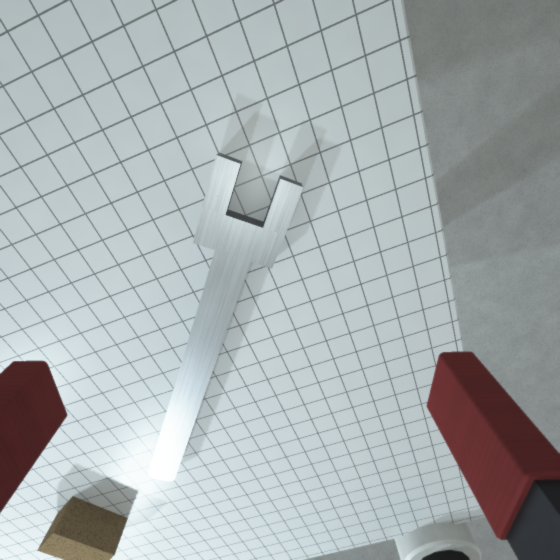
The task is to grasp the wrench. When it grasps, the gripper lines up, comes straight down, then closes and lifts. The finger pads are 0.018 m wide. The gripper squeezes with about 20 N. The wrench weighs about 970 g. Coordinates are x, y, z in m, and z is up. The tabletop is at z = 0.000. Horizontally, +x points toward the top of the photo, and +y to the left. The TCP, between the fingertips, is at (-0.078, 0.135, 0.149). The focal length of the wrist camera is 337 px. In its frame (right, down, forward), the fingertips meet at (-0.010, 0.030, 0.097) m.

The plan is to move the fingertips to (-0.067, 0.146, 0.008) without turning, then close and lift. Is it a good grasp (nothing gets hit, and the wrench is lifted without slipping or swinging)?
No.
